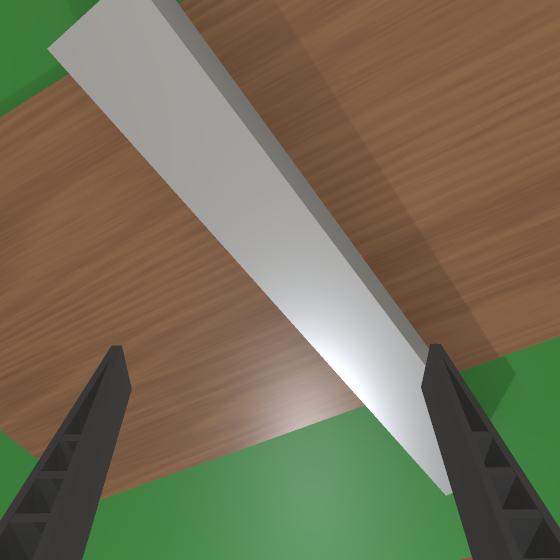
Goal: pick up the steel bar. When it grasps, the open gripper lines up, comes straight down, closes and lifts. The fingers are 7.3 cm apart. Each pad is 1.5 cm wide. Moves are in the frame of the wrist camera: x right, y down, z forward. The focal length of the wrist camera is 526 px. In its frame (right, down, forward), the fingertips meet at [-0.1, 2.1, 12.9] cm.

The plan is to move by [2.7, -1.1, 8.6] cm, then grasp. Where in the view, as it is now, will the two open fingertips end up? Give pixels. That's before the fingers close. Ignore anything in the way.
[254, 306] and [433, 305]

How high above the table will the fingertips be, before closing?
1.9 cm

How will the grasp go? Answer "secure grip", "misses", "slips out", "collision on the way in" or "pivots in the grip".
slips out

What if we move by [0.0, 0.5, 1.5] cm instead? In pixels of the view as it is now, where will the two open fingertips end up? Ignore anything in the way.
[143, 378] and [410, 376]

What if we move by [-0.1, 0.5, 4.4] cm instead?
[161, 361] and [384, 360]

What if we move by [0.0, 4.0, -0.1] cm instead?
[125, 536] and [427, 533]

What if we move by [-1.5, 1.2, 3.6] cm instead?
[112, 385] and [345, 384]
